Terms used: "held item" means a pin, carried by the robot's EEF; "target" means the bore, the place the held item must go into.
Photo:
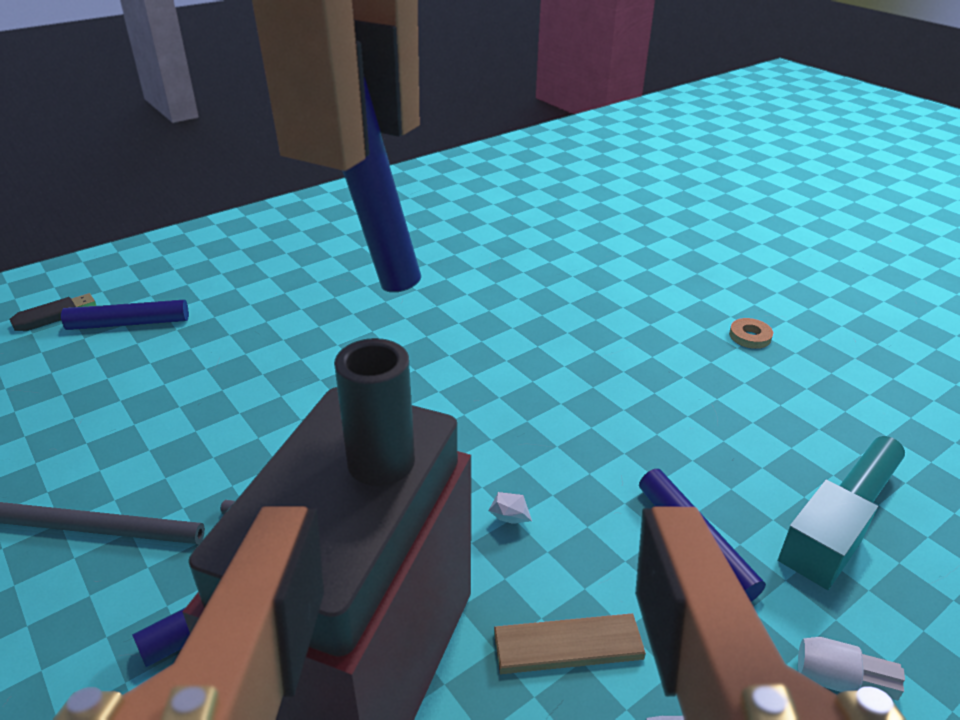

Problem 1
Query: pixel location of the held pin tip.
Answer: [401, 280]

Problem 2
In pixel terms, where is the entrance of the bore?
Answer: [371, 359]

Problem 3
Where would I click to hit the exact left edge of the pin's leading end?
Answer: [380, 285]

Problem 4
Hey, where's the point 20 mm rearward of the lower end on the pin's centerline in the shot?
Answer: [384, 227]

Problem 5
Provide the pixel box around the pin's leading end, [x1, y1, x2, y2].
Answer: [380, 268, 421, 292]

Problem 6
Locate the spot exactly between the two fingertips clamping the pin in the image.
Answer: [352, 139]

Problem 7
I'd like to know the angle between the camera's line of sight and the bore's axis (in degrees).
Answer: 53.2

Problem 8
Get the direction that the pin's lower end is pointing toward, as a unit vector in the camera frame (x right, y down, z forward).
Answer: [0.19, 0.77, 0.61]

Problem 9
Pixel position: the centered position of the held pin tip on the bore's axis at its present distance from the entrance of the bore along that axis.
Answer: [370, 350]

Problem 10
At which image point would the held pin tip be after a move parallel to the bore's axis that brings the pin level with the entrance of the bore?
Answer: [401, 288]

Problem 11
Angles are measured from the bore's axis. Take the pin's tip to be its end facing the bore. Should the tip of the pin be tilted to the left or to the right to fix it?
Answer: The tip should be tilted to the left.

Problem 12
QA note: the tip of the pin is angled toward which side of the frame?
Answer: Right

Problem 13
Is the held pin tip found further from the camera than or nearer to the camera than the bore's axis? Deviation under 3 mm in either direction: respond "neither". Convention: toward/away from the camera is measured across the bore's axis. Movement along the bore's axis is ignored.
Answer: further

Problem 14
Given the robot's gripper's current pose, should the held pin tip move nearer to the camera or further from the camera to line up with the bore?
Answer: nearer
